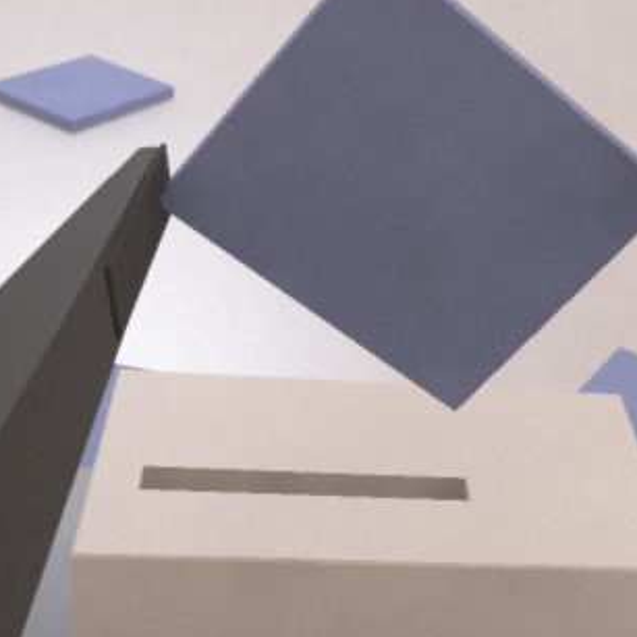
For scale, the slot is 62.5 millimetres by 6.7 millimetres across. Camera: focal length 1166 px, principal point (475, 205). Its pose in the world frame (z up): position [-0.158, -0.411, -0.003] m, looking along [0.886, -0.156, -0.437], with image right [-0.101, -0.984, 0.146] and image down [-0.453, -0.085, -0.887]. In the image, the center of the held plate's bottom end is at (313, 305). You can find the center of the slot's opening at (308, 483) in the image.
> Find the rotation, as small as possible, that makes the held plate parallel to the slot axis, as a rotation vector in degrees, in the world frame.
[-33, 0, 0]
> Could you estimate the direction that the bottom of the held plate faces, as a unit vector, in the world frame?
[0.01, 0.55, -0.83]
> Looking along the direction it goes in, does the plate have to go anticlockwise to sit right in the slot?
Yes
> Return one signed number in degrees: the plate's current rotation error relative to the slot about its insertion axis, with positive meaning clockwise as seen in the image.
4
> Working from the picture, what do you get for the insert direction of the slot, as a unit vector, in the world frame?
[0.00, 0.00, -1.00]
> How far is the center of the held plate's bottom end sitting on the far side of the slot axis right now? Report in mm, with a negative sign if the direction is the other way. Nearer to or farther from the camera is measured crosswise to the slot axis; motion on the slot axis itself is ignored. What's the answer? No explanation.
-14.1
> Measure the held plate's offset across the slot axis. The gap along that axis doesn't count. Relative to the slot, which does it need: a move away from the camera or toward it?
away
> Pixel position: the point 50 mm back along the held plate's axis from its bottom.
(520, 84)
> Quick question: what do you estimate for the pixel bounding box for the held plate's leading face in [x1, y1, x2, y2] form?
[154, 189, 454, 412]
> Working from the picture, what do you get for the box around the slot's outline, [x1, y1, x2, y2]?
[138, 465, 470, 500]
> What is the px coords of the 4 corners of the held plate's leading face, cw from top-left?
(160, 189), (453, 394), (454, 412), (154, 203)
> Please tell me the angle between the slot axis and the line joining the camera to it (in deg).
50°
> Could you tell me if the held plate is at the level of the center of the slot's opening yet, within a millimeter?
no
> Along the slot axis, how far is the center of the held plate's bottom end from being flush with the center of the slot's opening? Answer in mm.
48.8 mm
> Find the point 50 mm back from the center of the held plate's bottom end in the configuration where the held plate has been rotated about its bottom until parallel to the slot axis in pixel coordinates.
(343, 10)
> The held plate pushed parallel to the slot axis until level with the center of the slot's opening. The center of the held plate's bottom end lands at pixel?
(290, 534)
